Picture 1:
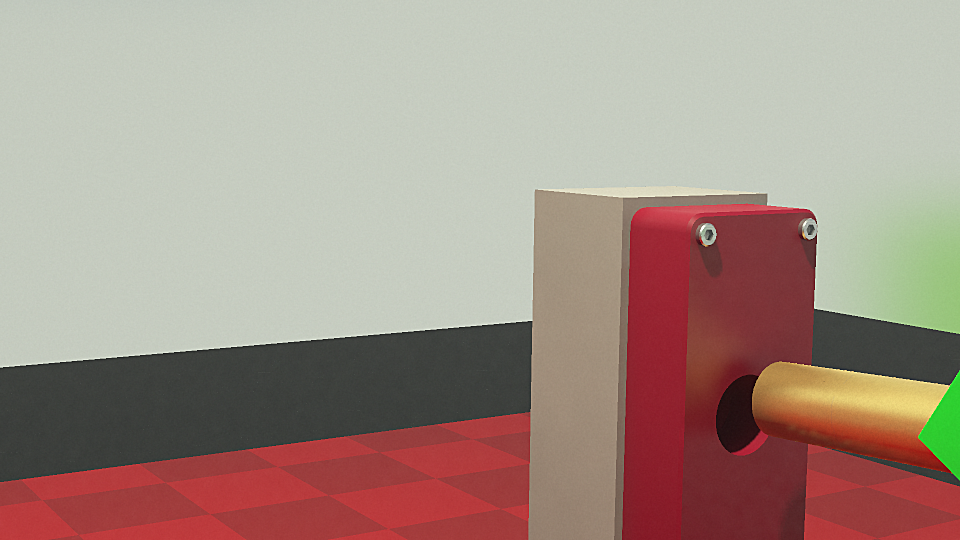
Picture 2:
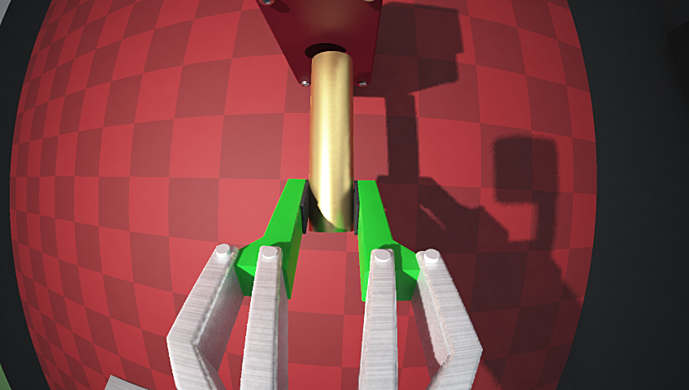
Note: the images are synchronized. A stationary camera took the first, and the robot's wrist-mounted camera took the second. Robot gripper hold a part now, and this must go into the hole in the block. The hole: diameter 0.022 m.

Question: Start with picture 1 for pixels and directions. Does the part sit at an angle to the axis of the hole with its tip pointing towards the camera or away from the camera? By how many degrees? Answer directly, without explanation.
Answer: 1 degree towards
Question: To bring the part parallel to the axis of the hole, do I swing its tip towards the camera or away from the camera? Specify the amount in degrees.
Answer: 1 degree away
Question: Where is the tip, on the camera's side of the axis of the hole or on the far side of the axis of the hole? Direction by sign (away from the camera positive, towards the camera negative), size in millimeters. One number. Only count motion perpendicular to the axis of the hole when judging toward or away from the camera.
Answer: 2.2
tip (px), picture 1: (778, 399)
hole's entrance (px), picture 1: (746, 415)
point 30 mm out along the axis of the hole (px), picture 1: (832, 438)
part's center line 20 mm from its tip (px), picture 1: (838, 409)
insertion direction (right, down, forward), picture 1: [-0.55, -0.10, 0.83]
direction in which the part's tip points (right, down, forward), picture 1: [-0.57, -0.05, 0.82]
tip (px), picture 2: (332, 61)
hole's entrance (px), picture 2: (326, 53)
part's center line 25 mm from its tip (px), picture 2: (331, 108)
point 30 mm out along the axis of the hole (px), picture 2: (323, 106)
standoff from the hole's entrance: 7.6 mm
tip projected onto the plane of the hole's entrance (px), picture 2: (332, 48)
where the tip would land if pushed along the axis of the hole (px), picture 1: (757, 393)
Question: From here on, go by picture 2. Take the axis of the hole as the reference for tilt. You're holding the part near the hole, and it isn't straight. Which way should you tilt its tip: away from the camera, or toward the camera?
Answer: toward
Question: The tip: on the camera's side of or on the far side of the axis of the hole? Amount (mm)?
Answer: 5.7 mm to the camera's side
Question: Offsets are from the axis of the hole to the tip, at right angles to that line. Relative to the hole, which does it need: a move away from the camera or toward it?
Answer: away
